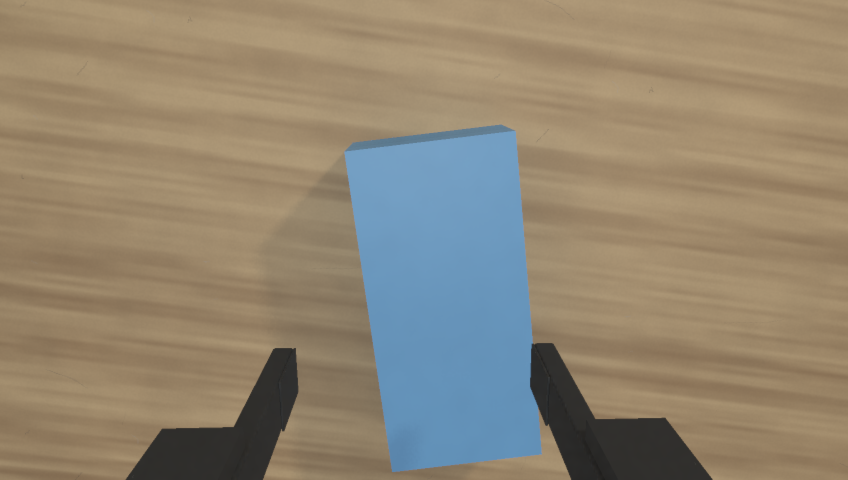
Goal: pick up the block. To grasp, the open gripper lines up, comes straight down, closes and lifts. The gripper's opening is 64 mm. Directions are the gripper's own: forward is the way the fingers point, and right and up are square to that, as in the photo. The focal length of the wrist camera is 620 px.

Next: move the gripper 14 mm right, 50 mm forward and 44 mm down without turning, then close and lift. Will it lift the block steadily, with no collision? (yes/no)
yes

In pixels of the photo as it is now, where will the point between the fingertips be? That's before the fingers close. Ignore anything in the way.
(453, 416)

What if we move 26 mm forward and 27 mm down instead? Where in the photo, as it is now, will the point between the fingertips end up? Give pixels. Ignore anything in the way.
(414, 407)

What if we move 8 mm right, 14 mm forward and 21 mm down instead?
(441, 409)

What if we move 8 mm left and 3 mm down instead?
(387, 377)

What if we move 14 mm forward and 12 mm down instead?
(414, 384)

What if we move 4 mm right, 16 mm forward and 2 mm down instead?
(427, 349)

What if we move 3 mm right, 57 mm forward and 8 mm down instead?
(421, 316)

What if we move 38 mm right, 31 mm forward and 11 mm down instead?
(529, 354)
